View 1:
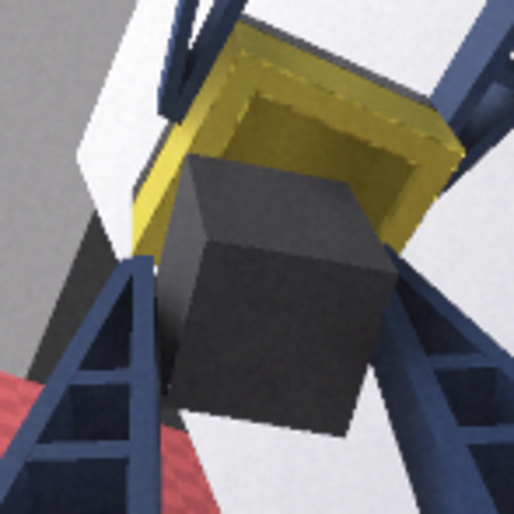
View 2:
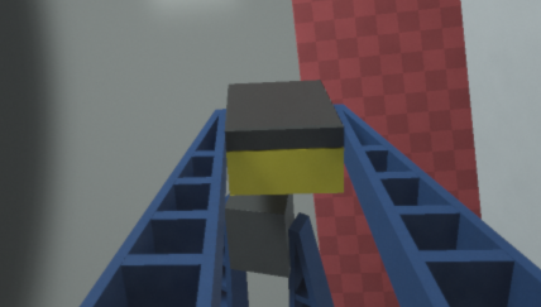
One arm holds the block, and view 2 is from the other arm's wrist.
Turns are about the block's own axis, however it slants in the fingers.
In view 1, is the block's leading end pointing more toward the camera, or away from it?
away
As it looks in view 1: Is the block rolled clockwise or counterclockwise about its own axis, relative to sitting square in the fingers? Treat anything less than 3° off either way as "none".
clockwise
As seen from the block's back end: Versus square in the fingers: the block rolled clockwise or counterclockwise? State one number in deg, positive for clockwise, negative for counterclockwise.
16.1
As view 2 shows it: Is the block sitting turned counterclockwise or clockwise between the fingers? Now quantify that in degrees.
counterclockwise, 16.1°
